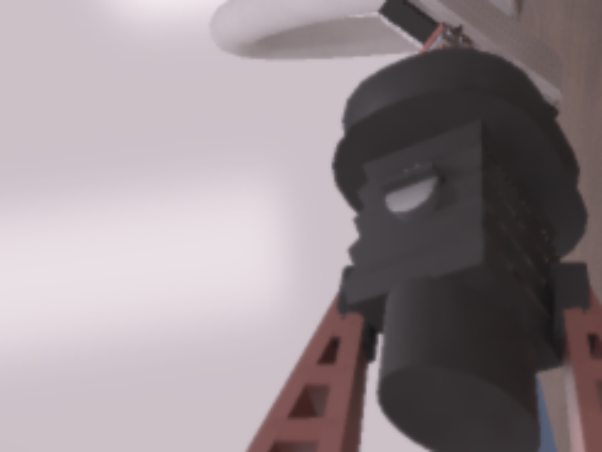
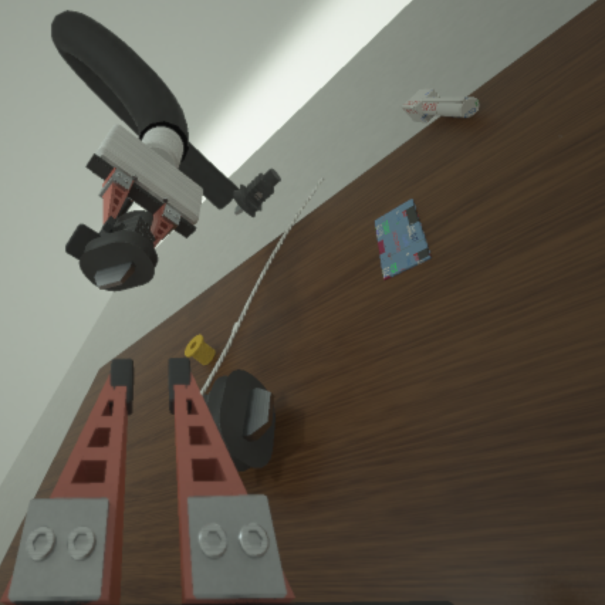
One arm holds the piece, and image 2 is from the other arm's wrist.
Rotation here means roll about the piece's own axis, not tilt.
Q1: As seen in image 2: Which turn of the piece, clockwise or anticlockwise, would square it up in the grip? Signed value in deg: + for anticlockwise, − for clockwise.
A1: 25

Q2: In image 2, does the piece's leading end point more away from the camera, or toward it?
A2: toward

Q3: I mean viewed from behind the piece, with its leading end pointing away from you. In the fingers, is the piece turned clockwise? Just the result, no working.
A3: no

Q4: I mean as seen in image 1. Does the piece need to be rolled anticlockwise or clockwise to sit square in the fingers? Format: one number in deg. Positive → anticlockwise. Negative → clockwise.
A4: -25
